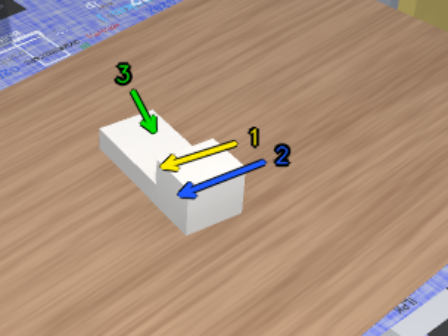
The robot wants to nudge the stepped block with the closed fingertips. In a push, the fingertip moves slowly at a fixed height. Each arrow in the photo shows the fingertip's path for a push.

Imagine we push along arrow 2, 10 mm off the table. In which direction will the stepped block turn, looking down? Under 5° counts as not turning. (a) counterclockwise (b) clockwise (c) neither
b
